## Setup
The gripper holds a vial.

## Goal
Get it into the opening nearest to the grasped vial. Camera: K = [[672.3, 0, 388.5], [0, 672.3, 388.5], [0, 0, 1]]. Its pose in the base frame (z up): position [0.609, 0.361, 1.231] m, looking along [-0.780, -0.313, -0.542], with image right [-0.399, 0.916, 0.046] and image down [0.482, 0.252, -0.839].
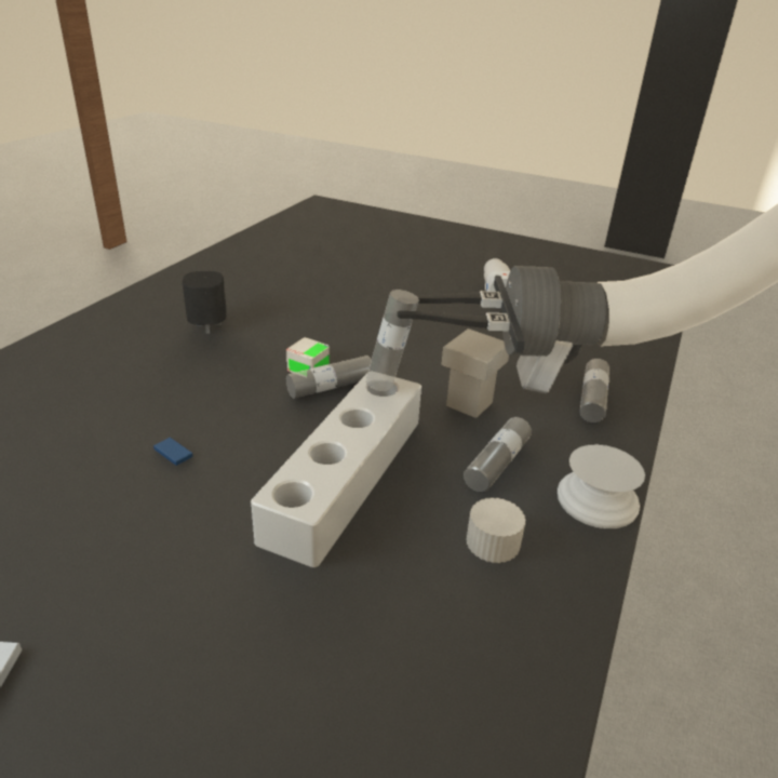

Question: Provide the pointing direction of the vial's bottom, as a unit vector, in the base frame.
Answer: [0.09, -0.18, -0.98]
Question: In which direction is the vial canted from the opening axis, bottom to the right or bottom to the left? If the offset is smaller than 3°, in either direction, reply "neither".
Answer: Left
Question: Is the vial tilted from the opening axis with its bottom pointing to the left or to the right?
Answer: Left
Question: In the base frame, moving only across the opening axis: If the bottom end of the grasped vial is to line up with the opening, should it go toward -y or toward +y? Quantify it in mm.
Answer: 1 mm +y
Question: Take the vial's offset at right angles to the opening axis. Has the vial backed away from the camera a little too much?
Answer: No
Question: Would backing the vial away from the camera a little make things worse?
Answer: No
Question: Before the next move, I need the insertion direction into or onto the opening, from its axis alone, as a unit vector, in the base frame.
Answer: [0.00, 0.00, -1.00]
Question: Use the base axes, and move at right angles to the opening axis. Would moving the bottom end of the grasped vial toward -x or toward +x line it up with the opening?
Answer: -x
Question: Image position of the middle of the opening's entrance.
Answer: (382, 387)
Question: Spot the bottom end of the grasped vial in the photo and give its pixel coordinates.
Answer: (378, 384)
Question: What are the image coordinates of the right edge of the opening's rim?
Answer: (397, 388)
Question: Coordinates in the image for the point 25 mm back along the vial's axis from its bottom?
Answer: (385, 360)
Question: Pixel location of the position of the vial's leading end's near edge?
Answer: (378, 390)
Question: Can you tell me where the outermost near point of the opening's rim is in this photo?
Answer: (382, 395)
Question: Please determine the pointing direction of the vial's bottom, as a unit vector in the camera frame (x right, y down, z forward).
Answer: [-0.25, 0.82, 0.52]
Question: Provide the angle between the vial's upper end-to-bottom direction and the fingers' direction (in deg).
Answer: 78
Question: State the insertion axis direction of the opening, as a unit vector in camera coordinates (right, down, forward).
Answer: [-0.05, 0.84, 0.54]
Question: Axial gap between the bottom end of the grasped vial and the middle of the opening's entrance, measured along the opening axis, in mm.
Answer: 6 mm
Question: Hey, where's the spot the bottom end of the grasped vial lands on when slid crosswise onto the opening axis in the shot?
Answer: (382, 381)
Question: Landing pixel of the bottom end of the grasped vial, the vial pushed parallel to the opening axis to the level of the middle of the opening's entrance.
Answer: (378, 390)
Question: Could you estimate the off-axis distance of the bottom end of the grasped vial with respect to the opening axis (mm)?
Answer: 6
